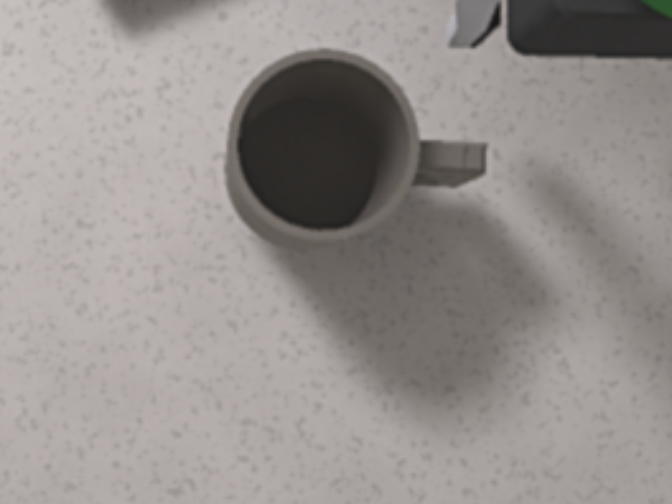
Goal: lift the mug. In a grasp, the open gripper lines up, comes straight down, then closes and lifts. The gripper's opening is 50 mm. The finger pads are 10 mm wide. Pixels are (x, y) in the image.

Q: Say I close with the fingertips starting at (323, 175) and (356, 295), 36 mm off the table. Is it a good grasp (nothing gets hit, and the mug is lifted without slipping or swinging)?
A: Yes
